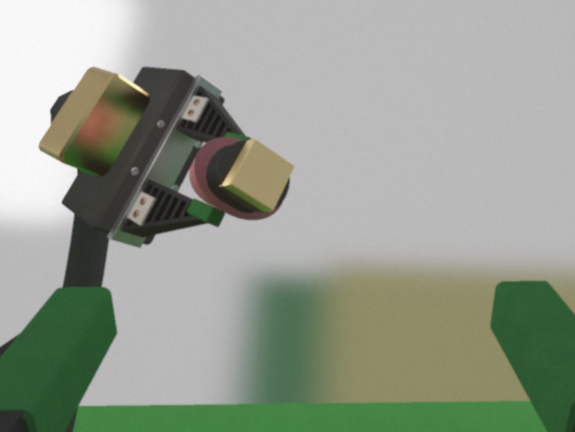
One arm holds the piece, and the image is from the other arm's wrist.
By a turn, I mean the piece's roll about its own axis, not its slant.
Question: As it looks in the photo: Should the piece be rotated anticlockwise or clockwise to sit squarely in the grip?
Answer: Anticlockwise
